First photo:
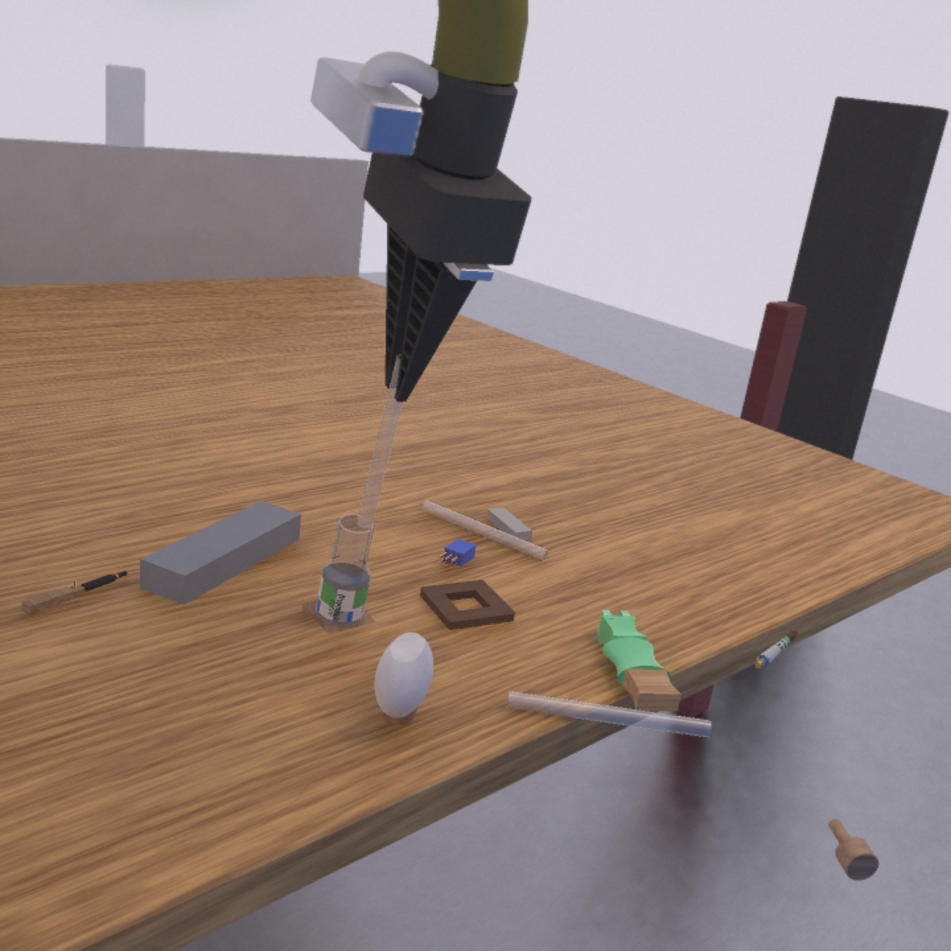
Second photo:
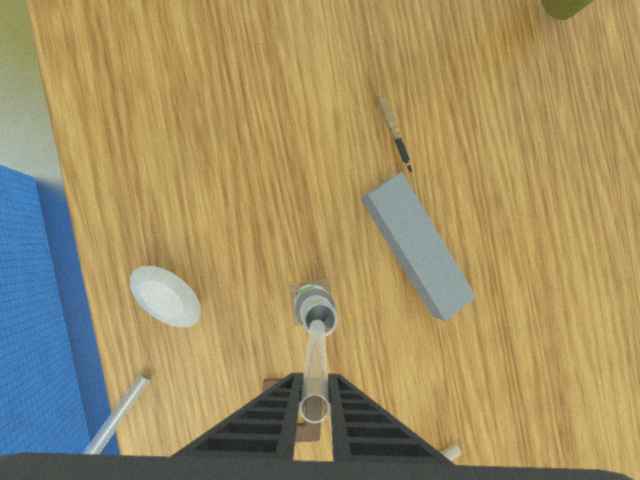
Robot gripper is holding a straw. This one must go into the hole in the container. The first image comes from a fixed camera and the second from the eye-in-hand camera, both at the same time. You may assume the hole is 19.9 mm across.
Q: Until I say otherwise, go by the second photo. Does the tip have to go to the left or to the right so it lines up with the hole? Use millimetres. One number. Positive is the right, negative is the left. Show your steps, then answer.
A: Tip at x=317, y=327, hole at x=320, y=319
Gap along the axis ≈ 0.7 mm
Pushed straight in, it lands at x=317, y=326
Its miss has a component of 3.1 px to the left
Scale that way ≈ 1.48 px/mm
Offset = 3.1 / 1.48 = 2.1 mm
=> 2.1
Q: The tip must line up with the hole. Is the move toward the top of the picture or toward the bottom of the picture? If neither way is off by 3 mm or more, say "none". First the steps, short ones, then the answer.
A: Tip at x=317, y=327, hole at x=320, y=319
Gap along the axis ≈ 0.7 mm
Pushed straight in, it lands at x=317, y=326
Its miss has a component of 7.0 px toward the bottom of the picture
Scale that way ≈ 1.49 px/mm
Offset = 7.0 / 1.49 = 4.7 mm
=> up
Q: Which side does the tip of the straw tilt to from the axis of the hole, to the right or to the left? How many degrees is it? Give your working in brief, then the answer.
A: Tip at x=317, y=327
50 mm back along its center line: x=316, y=348
If it were straight, that would be at x=325, y=349
The difference has a component of 9.4 px to the left
At about 1.86 px/mm, that's 9.4 / 1.86 = 5.1 mm
Its rear end leans asin(5.1 / 50) = 6° that way, so its tip points to the right
=> 6 deg right
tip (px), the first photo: x=364, y=523
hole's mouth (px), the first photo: x=356, y=523
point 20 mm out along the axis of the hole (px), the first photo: x=361, y=496
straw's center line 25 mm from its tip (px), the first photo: x=372, y=492
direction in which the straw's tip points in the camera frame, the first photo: [-0.25, 0.81, 0.53]
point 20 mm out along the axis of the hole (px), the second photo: x=323, y=326
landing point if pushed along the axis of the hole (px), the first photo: x=364, y=524
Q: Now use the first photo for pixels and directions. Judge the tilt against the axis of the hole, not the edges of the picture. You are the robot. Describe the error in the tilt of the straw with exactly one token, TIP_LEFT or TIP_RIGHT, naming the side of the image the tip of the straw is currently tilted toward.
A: TIP_LEFT
